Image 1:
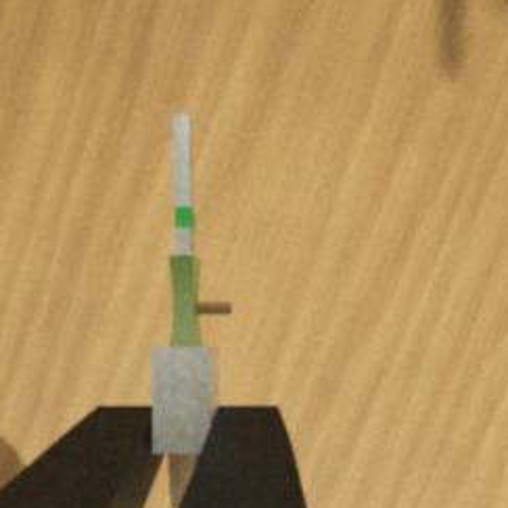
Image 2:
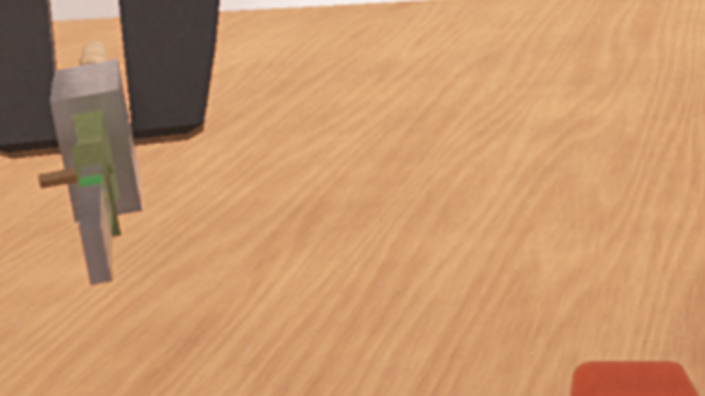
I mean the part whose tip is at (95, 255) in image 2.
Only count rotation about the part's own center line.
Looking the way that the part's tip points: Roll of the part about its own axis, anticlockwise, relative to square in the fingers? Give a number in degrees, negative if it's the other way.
-4.4
